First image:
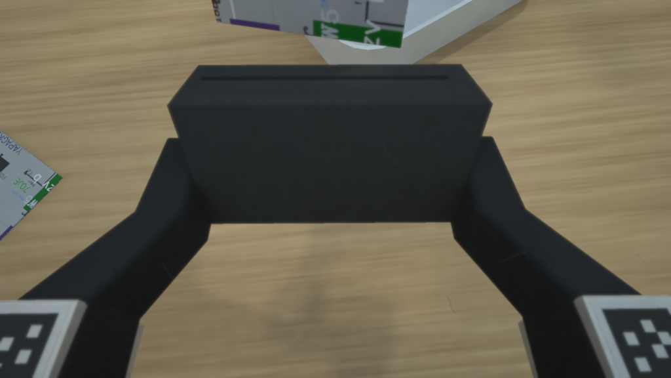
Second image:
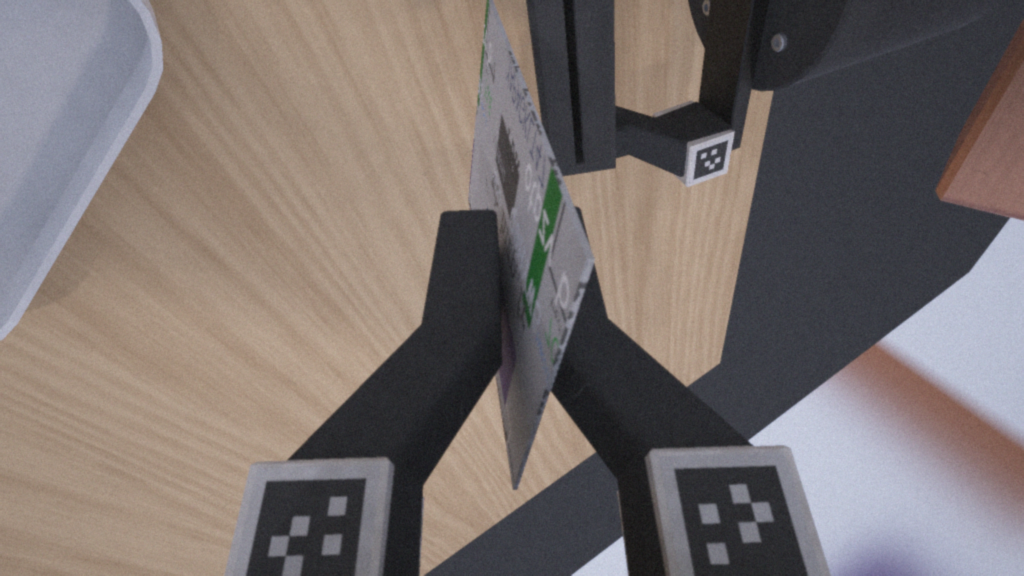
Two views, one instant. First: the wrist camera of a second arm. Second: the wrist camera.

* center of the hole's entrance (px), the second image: (573, 68)
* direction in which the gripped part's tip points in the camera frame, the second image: [-0.15, -0.71, 0.69]
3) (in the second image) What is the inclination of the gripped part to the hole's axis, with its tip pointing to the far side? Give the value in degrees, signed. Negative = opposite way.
1
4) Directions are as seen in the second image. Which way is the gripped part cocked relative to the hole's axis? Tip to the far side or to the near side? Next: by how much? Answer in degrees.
1 deg to the far side
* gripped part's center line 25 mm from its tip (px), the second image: (489, 165)
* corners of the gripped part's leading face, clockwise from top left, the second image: (486, 1), (490, 2), (471, 195), (468, 195)
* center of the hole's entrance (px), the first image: (325, 76)
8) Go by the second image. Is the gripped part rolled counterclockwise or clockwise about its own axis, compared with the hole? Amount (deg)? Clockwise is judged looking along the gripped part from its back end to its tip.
17 deg clockwise
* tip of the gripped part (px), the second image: (477, 111)
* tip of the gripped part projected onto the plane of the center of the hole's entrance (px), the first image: (304, 41)
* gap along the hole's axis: 0.19 cm
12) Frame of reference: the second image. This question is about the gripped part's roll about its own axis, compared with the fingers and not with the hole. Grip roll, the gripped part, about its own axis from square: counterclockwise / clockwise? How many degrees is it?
9 deg clockwise
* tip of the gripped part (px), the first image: (304, 34)
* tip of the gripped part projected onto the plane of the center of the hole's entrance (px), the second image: (477, 108)
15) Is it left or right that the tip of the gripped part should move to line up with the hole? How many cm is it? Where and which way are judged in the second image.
2.47 cm right
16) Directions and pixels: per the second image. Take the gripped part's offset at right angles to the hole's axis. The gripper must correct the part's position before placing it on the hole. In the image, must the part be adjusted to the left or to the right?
To the right
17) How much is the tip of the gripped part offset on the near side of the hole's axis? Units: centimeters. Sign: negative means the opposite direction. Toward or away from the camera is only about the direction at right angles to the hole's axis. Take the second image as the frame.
-0.70
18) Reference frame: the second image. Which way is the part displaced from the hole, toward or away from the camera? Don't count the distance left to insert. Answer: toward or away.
away
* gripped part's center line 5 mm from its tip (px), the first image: (303, 15)
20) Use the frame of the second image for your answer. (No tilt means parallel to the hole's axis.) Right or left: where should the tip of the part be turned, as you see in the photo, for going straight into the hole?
right
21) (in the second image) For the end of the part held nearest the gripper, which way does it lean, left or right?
right
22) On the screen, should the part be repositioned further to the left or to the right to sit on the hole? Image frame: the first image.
It should be repositioned further to the right.
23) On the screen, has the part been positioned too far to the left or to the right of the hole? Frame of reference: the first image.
It has been positioned too far to the left.
